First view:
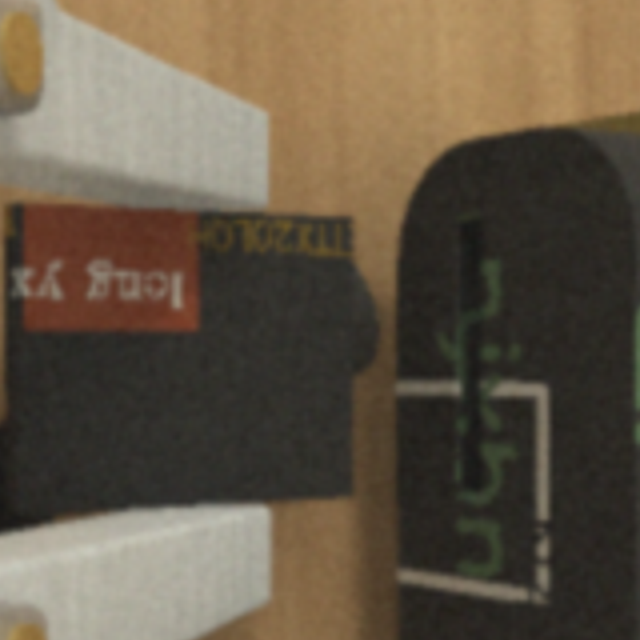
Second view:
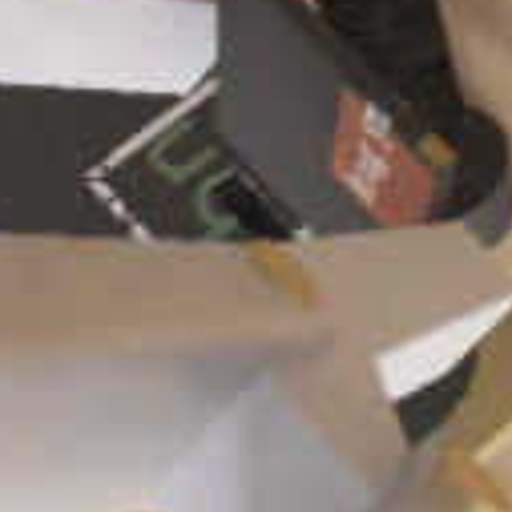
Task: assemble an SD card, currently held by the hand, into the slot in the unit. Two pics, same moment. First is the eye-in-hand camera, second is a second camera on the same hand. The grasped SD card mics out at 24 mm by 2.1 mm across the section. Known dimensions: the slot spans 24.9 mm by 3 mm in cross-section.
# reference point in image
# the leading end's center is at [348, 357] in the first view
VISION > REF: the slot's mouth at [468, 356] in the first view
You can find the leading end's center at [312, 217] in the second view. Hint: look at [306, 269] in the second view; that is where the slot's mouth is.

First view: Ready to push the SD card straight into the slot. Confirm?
Yes. It's lined up and straight, so guide it straight in.
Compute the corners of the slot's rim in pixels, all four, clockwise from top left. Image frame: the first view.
[457, 219], [479, 217], [480, 495], [458, 493]
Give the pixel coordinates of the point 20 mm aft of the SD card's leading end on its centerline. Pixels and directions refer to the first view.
[145, 359]
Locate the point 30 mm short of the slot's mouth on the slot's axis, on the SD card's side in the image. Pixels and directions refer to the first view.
[182, 358]
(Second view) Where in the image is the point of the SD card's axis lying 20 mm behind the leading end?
[325, 120]
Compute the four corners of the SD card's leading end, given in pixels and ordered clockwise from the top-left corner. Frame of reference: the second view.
[215, 129], [233, 115], [412, 308], [394, 323]
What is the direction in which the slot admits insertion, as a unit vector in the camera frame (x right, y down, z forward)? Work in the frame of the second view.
[-0.05, 0.39, 0.92]
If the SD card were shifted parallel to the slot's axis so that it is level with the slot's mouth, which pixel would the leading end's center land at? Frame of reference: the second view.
[304, 270]
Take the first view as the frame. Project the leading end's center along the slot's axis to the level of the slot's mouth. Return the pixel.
[470, 357]
